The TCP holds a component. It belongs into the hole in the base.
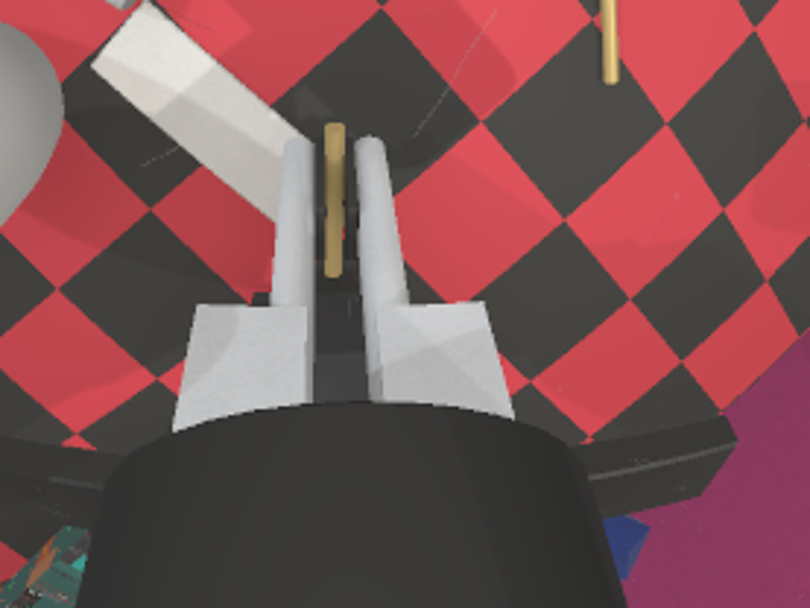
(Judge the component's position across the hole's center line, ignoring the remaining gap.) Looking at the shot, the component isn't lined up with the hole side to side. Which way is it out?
Left

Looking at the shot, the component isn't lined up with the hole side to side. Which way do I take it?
Right

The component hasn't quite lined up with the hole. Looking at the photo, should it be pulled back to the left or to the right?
It should be pulled back to the right.

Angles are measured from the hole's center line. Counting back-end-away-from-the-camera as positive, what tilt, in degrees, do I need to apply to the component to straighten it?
13.8 degrees

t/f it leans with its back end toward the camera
true

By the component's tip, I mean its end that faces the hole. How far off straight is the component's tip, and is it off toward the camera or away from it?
13.8°, away from the camera
